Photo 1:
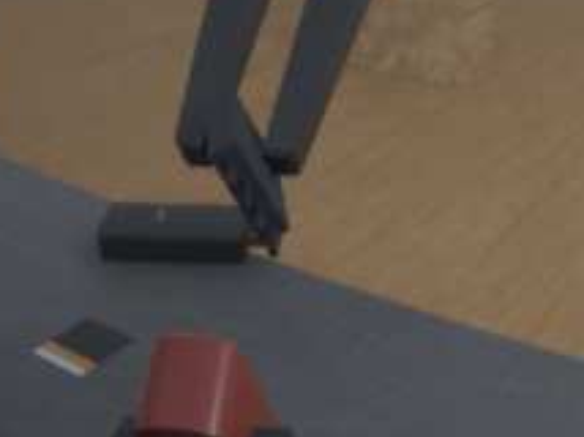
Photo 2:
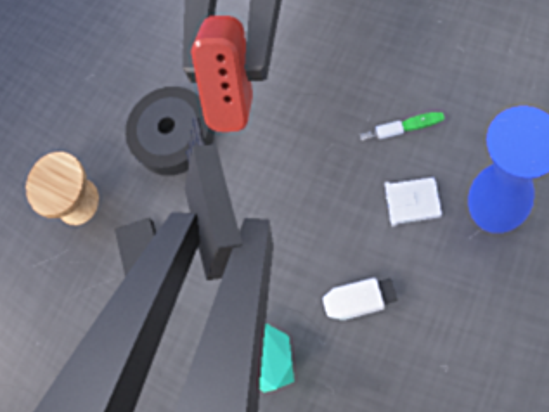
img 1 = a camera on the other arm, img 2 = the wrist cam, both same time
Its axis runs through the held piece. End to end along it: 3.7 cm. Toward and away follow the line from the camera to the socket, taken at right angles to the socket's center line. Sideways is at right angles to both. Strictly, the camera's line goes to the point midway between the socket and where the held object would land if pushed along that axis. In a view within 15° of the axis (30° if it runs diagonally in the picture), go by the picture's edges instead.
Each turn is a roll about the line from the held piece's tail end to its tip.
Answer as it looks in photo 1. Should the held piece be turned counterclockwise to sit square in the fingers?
no
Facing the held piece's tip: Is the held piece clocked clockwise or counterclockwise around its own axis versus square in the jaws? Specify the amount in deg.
counterclockwise, 23.8°
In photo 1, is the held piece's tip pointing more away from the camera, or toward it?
toward
